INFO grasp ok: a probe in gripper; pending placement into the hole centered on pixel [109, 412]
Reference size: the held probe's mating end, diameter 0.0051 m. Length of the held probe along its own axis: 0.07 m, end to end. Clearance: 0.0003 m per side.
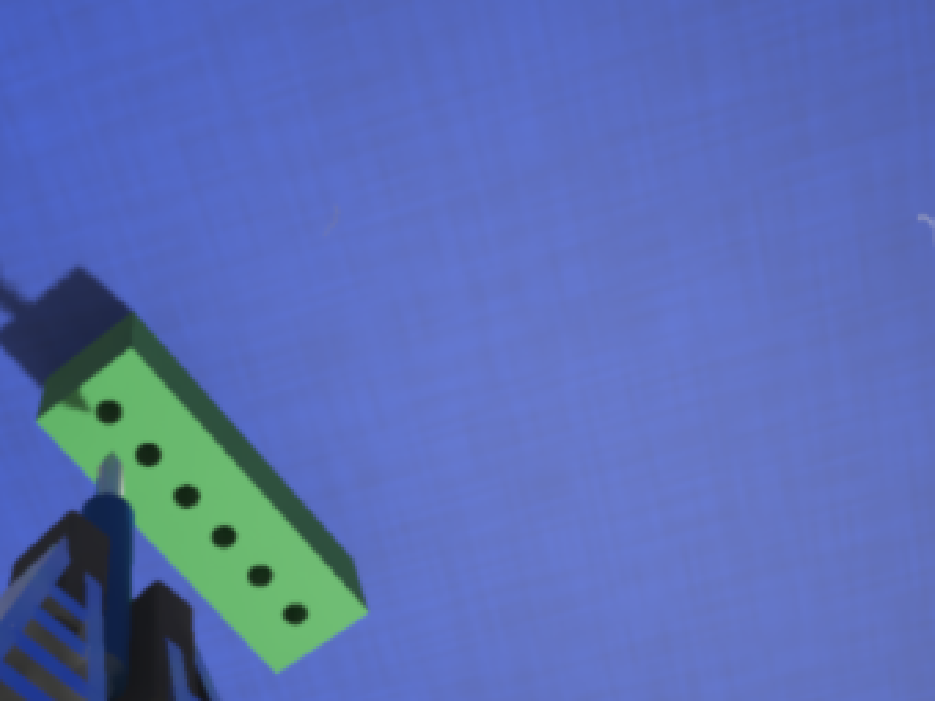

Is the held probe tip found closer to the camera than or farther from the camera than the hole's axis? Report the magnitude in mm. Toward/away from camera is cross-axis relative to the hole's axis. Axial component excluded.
4 mm farther
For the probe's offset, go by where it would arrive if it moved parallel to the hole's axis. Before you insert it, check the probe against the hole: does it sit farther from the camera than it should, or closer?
Farther
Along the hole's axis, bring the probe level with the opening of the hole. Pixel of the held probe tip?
[114, 431]
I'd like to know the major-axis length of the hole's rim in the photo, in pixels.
28
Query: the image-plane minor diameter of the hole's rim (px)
25
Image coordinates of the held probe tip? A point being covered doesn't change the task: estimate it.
[112, 452]
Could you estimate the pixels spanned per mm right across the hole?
4.9
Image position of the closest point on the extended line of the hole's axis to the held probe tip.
[107, 432]
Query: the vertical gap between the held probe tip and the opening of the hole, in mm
9
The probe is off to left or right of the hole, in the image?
Right
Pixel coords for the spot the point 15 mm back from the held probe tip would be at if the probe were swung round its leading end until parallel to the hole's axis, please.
[109, 489]
